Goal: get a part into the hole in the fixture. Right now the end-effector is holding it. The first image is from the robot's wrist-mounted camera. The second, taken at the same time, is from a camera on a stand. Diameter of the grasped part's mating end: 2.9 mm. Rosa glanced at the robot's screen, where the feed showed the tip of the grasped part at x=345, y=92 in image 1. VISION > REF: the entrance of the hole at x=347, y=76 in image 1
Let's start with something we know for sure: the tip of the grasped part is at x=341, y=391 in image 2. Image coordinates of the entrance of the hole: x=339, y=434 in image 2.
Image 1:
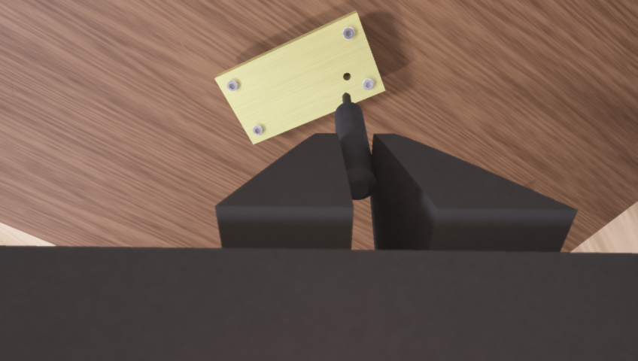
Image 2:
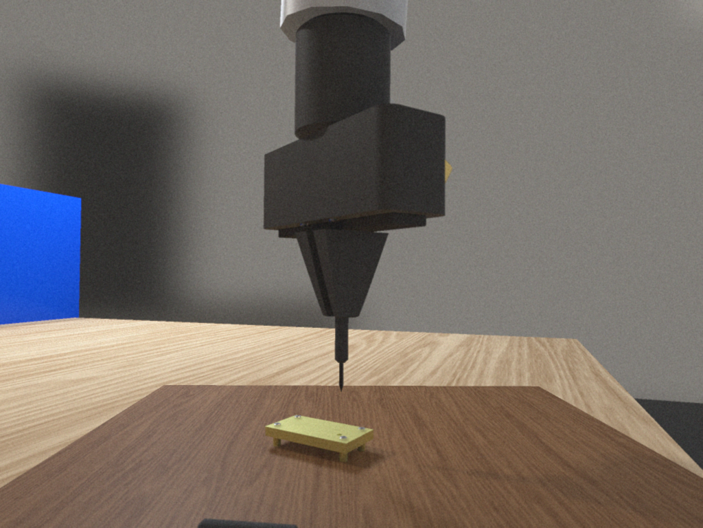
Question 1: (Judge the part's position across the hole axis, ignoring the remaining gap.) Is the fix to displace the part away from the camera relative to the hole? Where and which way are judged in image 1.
Yes
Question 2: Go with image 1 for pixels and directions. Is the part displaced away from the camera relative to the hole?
No
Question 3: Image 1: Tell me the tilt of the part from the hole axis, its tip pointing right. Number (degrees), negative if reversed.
0
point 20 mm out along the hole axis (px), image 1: x=349, y=93
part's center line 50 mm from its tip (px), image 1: x=354, y=163
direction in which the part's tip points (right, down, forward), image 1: [0.02, -0.53, 0.85]
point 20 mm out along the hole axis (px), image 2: x=339, y=402
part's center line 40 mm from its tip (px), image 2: x=341, y=327
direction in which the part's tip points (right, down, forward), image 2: [-0.01, 1.00, -0.02]
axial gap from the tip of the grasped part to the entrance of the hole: 25.7 mm
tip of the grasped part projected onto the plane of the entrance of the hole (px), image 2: x=340, y=433
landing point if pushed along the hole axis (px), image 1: x=343, y=71
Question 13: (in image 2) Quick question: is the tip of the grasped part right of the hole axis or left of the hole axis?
right
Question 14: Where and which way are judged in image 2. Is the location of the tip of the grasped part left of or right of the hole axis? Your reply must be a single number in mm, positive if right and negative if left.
0.9
